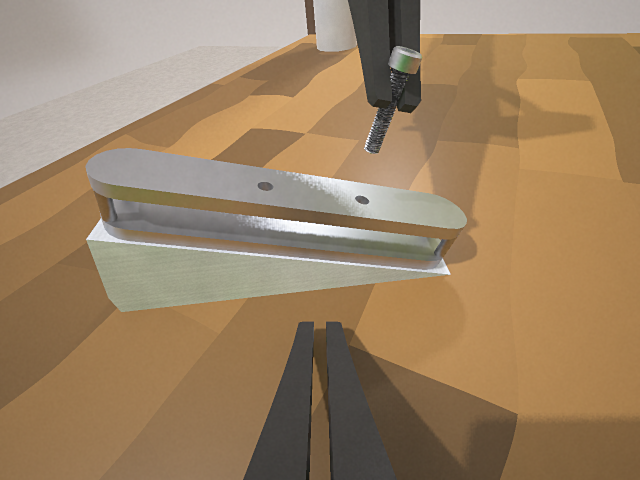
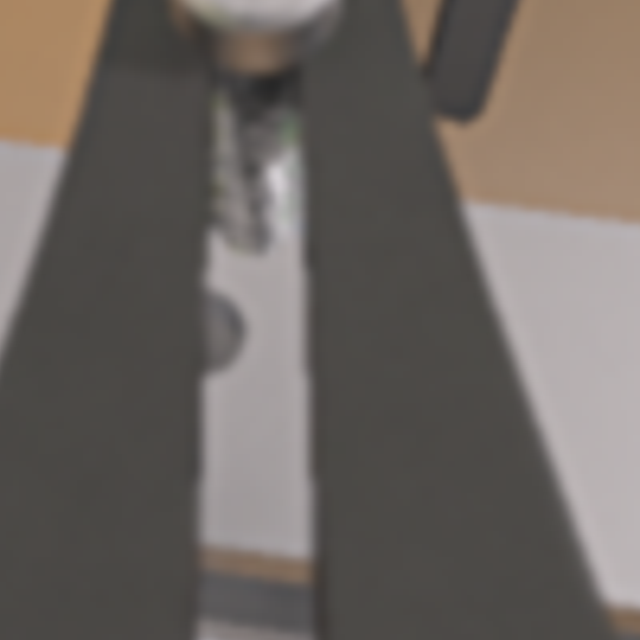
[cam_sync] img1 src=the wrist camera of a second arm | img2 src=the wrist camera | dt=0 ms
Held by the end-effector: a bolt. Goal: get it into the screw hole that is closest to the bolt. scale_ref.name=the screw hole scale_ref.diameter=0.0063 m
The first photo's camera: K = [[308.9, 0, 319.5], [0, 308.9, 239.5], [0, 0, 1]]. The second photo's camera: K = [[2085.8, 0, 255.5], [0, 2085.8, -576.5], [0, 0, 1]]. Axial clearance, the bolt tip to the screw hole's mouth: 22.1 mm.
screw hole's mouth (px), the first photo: (362, 199)
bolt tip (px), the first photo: (371, 150)
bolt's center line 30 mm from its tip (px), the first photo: (404, 62)
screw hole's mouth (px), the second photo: (203, 332)
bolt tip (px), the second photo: (255, 214)
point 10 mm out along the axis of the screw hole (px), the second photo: (202, 278)
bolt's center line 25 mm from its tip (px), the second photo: (255, 22)
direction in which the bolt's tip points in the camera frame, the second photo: [0.00, 0.70, 0.71]
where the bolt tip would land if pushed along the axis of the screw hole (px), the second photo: (252, 339)
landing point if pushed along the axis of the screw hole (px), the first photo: (354, 198)
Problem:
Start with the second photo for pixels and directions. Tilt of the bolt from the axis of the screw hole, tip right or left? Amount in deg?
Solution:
right, 1°
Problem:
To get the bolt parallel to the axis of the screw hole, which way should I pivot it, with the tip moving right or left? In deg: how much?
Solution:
left, 1°
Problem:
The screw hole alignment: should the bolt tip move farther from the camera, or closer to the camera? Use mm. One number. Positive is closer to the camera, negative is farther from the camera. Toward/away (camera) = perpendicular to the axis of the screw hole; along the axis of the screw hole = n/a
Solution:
-0.5
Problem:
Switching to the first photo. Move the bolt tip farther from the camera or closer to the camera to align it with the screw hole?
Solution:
farther
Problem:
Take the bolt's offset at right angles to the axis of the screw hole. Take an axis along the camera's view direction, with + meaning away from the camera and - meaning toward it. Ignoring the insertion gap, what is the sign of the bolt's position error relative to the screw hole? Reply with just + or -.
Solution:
-
